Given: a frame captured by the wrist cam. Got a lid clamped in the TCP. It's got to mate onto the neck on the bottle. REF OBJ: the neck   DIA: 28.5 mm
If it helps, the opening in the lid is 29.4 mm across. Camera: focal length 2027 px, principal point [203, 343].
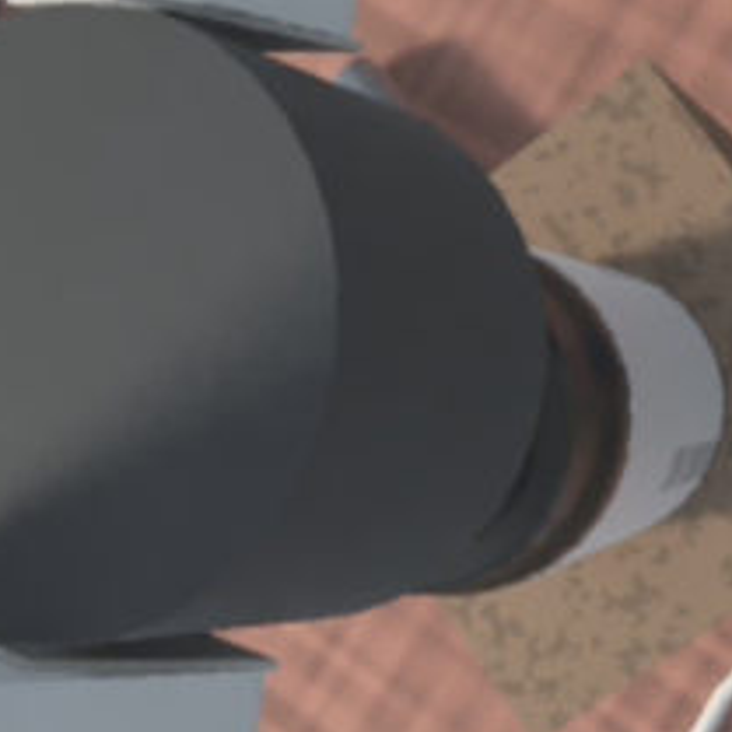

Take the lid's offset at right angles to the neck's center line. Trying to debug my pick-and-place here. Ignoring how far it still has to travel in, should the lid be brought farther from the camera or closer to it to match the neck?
Farther

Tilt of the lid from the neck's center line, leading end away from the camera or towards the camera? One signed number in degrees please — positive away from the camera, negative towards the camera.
-9

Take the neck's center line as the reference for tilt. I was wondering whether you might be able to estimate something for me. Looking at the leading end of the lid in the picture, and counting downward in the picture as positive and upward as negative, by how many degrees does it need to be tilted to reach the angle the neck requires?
-4°

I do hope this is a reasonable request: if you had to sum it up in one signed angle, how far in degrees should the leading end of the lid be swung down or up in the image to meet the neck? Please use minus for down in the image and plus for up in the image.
+4°

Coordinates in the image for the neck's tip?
[397, 418]

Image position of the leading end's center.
[298, 354]

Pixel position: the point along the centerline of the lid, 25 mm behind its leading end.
[77, 324]

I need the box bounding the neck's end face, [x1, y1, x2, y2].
[238, 248, 567, 588]

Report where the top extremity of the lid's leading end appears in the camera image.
[298, 95]

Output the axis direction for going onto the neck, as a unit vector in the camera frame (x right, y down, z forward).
[0.36, 0.01, 0.93]

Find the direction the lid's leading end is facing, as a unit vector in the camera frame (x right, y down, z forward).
[0.51, 0.07, 0.86]

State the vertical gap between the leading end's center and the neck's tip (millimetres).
34.8 mm

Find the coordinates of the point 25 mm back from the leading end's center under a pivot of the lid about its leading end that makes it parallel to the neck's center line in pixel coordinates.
[145, 351]

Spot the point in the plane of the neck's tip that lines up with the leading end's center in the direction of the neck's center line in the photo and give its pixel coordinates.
[438, 358]
